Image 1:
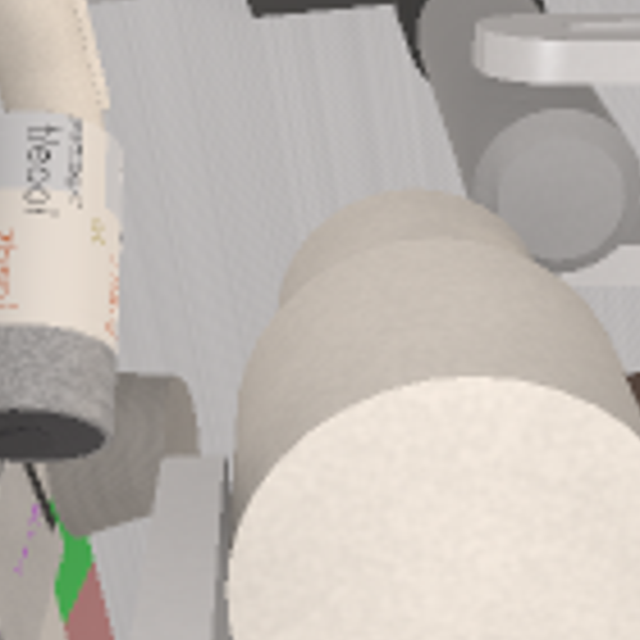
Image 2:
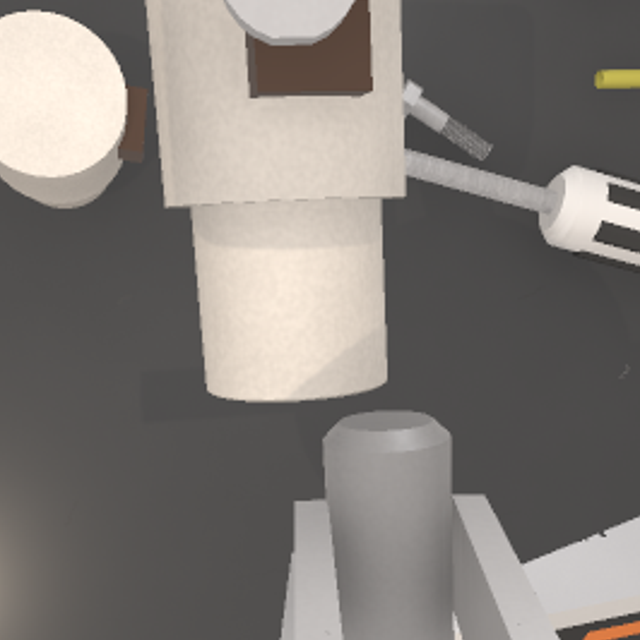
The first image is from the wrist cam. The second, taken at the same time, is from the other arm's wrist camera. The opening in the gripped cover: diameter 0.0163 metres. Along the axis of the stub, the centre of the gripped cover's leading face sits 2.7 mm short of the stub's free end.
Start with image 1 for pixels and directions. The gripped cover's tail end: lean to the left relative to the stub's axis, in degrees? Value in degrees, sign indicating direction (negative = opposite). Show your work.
Leading end at (411, 316)
30 mm back along its center line: (439, 464)
If it were straight, that would be at (439, 464)
The difference has a component of 0.0 px to the right
At about 13.99 px/mm, that's 0.0 / 13.99 = 0.0 mm
Its tail end leans asin(0.0 / 30) = 0° that way
Answer: 0
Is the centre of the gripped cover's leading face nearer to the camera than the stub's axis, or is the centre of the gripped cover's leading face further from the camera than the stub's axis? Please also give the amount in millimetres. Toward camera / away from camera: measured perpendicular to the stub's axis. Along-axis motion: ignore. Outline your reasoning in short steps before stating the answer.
Image 1: leading end at (411, 316), stub at (561, 199)
Image 2: leading end at (297, 384), stub at (385, 420)
Let g be the gap along the axis, d the offset away from image 1's camera, and s the offset to the right in image 1
s ≈ -15.4 mm
In image 1 it looks 3.3 mm out along the axis: 0.33 g + 0.93 d + 0.14 s = 3.3
In image 2 it looks 5.1 mm out along the axis: 0.98 g - 0.09 d - 0.19 s = 5.1
Solving: g = 2.7 mm, d = 4.9 mm
Answer: 4.9 mm further
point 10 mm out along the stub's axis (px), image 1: (579, 236)
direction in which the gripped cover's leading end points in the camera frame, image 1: [-0.03, -0.40, 0.92]
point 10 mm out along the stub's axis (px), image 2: (382, 335)
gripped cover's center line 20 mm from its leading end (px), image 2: (287, 225)
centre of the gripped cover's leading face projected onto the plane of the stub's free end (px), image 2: (298, 404)
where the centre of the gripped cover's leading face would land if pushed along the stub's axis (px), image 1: (409, 305)
